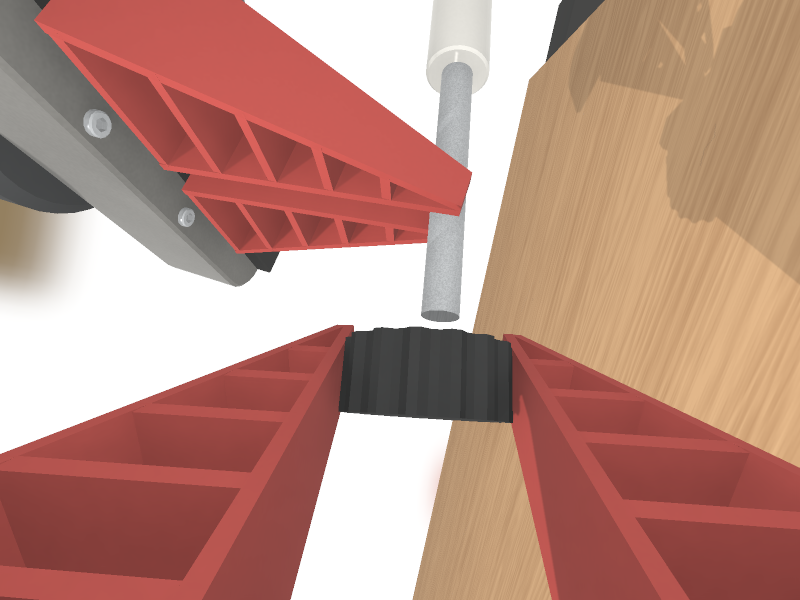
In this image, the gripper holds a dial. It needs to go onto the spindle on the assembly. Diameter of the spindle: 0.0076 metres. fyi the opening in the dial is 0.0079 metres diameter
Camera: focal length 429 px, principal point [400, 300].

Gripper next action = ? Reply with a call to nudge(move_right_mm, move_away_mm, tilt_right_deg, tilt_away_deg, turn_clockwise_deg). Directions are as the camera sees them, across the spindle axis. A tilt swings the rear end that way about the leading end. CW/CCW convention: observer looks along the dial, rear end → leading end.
nudge(2.0, 0.4, -2, -4, 0)
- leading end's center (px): [427, 344]
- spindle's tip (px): [440, 316]
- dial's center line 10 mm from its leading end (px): [425, 398]
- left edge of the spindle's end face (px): [421, 315]
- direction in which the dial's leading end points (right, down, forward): [0.06, -0.96, 0.28]

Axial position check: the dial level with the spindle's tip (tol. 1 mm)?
no
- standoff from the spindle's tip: 0.6 cm
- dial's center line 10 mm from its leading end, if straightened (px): [423, 397]
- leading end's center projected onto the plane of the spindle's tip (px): [430, 315]
